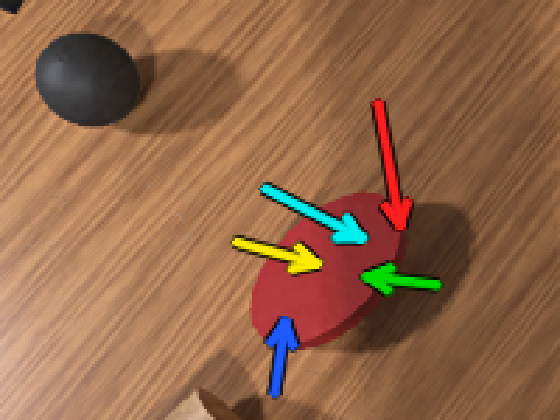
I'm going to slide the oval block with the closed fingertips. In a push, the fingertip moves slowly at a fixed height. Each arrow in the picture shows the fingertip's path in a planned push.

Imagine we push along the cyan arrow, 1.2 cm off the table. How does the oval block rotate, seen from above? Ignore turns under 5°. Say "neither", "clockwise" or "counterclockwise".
clockwise
